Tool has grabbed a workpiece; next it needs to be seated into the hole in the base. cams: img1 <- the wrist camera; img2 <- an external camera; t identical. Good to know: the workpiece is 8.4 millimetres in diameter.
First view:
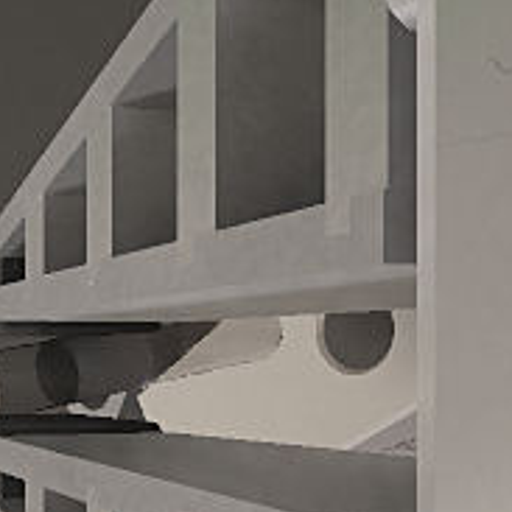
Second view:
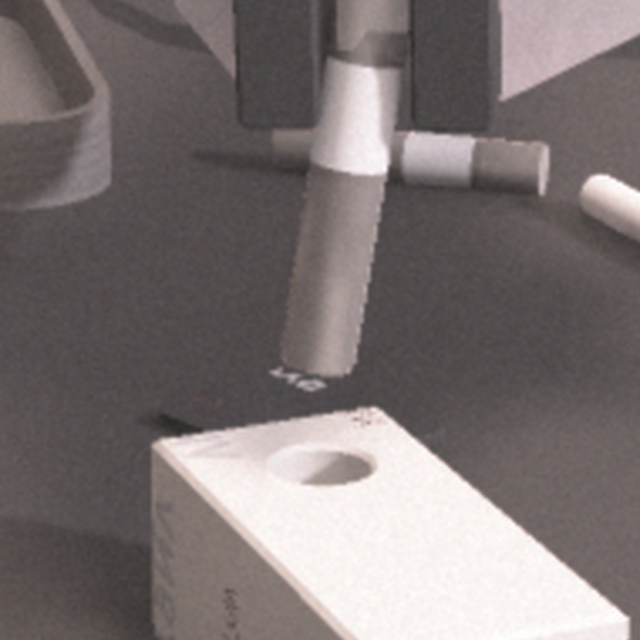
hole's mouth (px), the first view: x=353, y=329
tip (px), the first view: x=258, y=329
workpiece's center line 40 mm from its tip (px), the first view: x=22, y=379
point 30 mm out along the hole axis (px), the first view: x=170, y=335
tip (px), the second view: x=316, y=365
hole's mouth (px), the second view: x=322, y=464
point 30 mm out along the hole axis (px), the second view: x=324, y=214
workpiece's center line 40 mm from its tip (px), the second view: x=373, y=13
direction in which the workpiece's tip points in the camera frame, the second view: [-0.16, 0.93, 0.33]
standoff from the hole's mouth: 13.3 mm
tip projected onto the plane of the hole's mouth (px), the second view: x=315, y=474
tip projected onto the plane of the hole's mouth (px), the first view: x=334, y=327

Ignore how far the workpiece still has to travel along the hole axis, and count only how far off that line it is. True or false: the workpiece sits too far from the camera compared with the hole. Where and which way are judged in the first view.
True

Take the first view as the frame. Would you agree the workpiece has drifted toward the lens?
No

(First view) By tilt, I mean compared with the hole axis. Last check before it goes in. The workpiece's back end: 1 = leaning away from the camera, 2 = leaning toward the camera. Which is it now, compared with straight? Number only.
2

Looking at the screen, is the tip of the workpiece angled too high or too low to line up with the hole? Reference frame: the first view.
Too high

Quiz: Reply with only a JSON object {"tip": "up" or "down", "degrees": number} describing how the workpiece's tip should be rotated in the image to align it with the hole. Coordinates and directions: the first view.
{"tip": "down", "degrees": 8}

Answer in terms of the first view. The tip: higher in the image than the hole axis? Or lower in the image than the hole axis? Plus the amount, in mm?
higher, 0.4 mm

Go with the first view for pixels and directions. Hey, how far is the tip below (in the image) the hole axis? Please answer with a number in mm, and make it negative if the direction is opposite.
-0.4

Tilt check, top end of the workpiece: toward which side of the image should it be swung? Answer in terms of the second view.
Left

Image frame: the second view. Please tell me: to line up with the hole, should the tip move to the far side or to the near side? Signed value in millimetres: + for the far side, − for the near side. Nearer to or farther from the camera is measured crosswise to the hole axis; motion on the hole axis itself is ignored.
3.0
